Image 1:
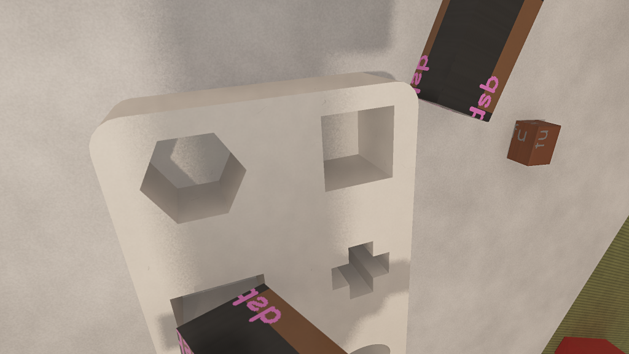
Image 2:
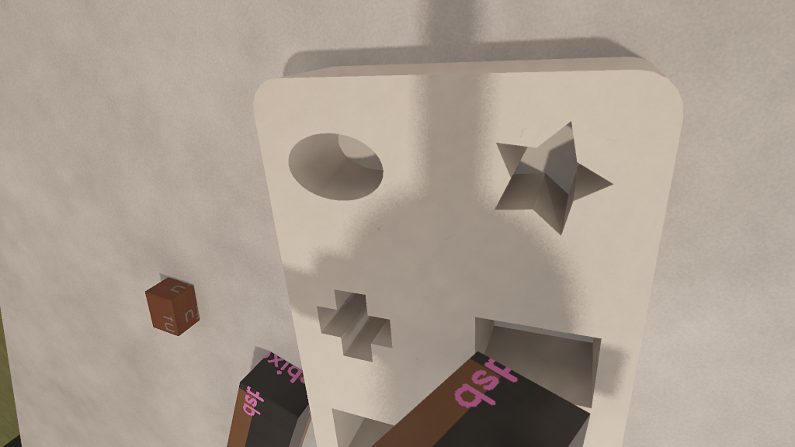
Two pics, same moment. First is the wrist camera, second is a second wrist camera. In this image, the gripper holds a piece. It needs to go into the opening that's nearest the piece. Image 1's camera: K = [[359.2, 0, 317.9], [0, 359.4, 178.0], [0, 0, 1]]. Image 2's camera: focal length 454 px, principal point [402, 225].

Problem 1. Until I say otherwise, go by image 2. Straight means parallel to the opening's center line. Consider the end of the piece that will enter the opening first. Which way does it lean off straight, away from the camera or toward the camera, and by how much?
Toward the camera, 2.0°

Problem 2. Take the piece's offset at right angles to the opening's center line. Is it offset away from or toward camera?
Away

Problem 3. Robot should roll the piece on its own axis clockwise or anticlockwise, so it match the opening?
anticlockwise

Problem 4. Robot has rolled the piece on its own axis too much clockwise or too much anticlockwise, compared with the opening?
clockwise

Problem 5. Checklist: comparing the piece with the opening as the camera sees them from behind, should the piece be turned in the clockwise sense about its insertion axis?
No

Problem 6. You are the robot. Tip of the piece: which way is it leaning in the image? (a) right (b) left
a

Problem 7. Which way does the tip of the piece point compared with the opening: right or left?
Right
